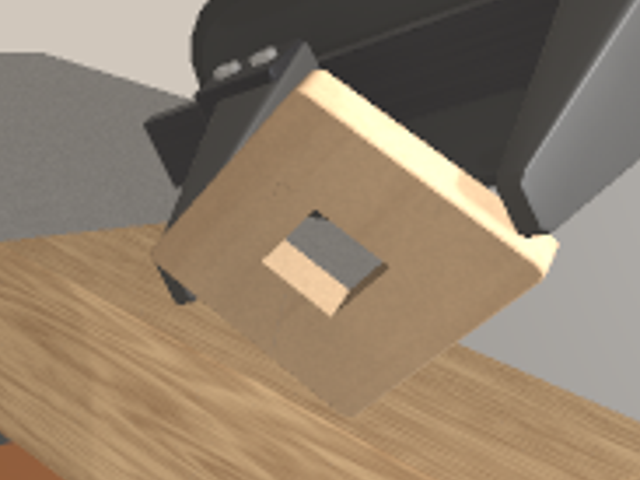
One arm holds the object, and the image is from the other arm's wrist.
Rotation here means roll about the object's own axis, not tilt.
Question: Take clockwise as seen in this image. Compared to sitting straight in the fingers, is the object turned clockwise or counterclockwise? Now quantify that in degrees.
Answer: 28.9° counterclockwise

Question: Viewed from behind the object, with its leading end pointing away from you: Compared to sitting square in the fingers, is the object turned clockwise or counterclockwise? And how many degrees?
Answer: 28.9° clockwise

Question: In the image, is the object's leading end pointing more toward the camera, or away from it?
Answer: Toward
